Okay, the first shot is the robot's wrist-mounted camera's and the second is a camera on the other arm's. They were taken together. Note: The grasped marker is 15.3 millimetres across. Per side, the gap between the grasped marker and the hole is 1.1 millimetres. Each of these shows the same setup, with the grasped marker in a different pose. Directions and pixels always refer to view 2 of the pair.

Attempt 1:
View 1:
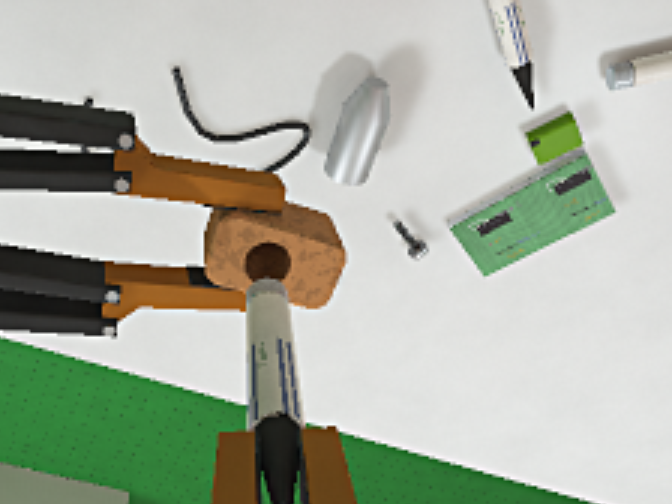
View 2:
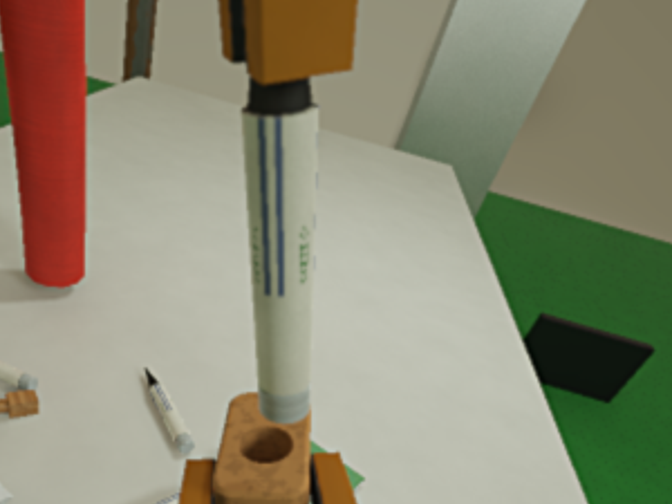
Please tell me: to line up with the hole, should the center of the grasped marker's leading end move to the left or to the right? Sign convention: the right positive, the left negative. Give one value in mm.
-6.1
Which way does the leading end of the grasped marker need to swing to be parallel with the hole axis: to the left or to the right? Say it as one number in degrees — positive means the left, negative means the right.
0

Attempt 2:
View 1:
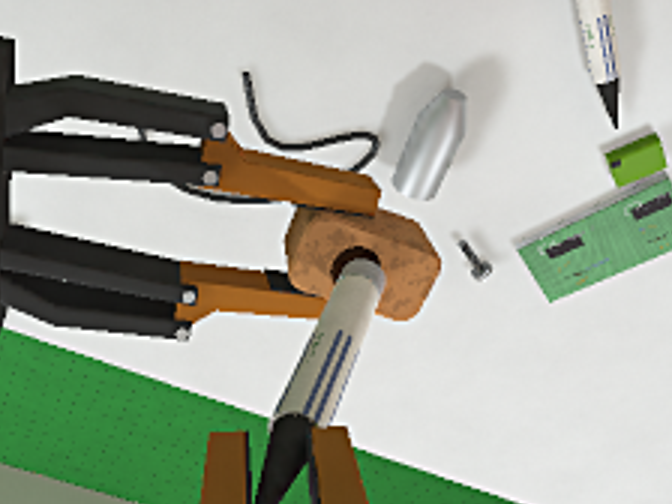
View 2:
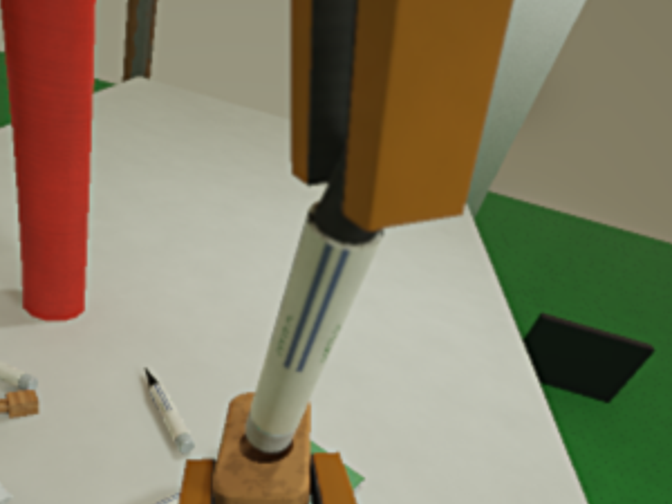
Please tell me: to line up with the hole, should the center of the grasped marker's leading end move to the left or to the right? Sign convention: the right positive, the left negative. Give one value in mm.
-1.0
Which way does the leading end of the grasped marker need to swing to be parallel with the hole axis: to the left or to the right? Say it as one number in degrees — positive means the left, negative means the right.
-12

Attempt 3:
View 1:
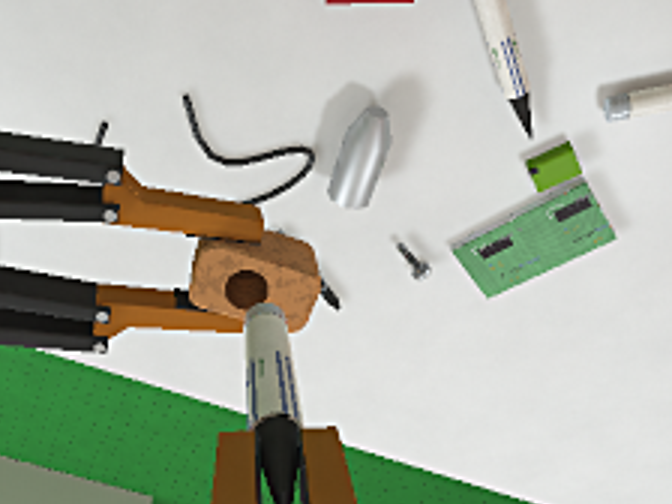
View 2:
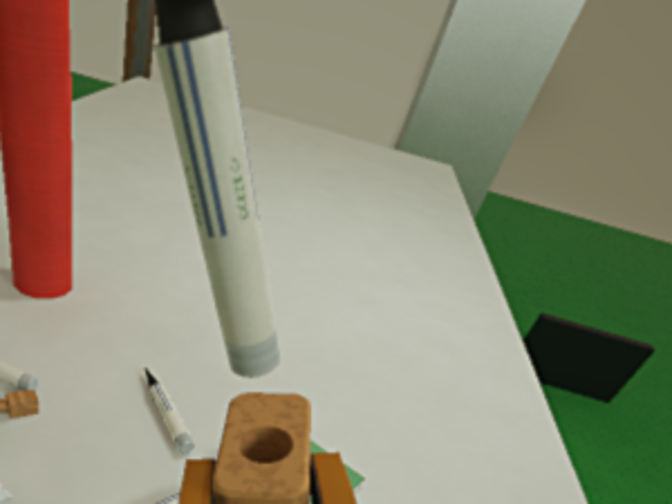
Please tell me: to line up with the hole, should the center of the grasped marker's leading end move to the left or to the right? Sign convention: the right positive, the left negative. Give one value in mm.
1.8
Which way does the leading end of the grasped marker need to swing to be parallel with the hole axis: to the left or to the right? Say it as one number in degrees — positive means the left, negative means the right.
6

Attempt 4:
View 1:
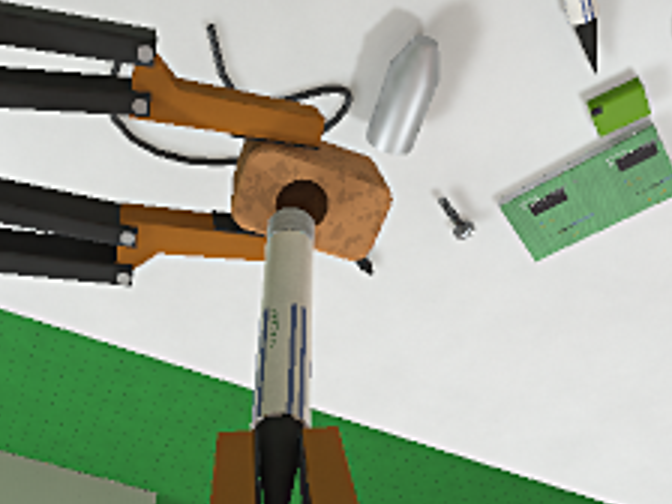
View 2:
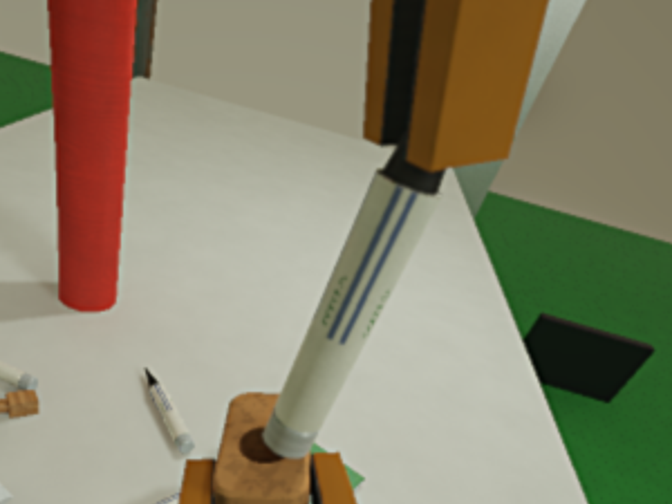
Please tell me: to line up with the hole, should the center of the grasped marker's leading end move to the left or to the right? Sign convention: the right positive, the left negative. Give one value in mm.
-6.2
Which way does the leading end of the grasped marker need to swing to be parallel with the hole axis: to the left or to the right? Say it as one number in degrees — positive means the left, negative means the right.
-20

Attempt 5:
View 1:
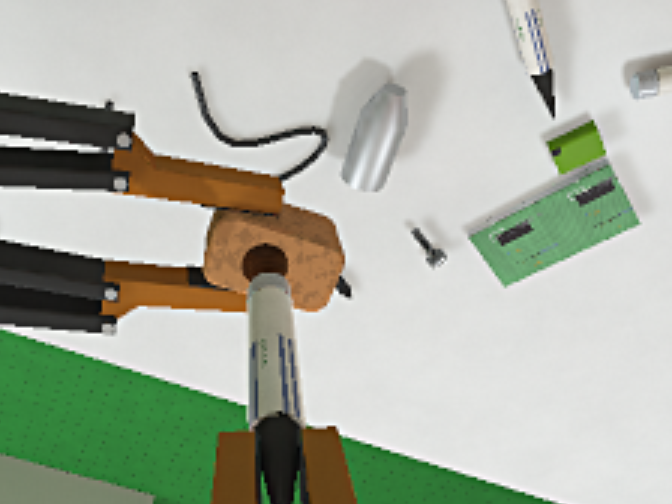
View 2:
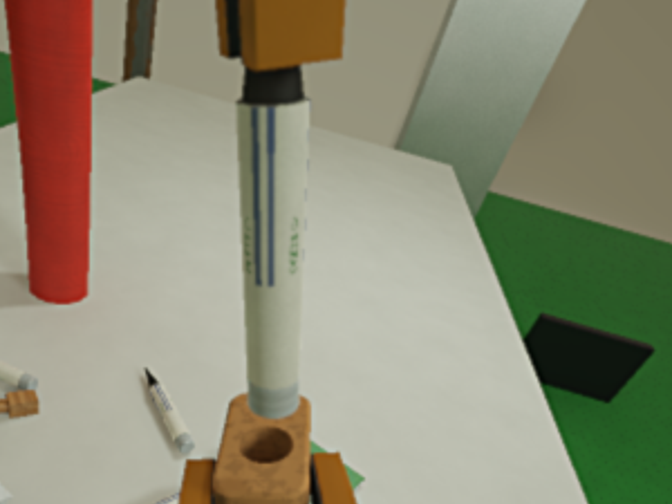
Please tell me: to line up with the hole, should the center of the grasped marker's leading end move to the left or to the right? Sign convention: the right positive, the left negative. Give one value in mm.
-2.8
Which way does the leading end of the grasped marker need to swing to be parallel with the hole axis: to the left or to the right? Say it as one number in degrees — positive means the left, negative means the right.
-2

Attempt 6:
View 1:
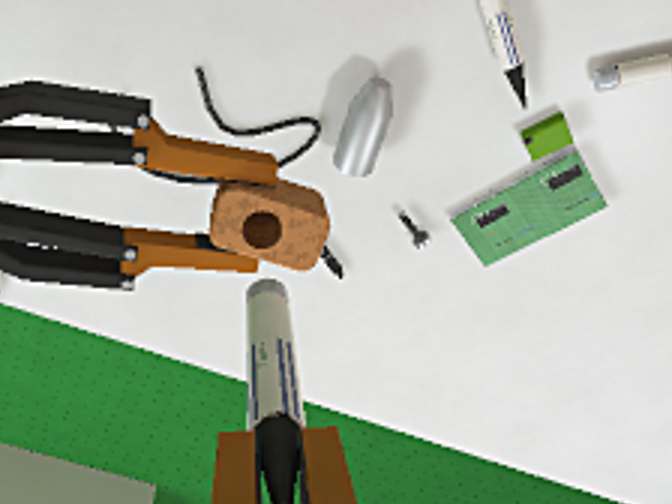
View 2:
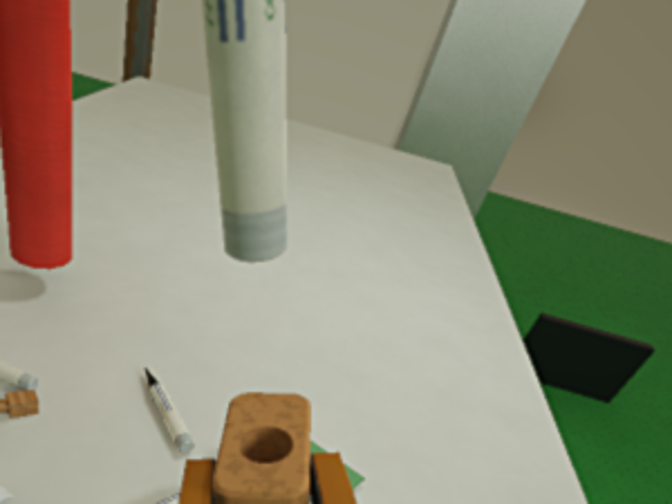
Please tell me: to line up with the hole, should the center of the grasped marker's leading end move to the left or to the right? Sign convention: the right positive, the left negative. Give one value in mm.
0.0
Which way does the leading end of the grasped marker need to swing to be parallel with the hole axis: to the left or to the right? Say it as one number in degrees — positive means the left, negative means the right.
0
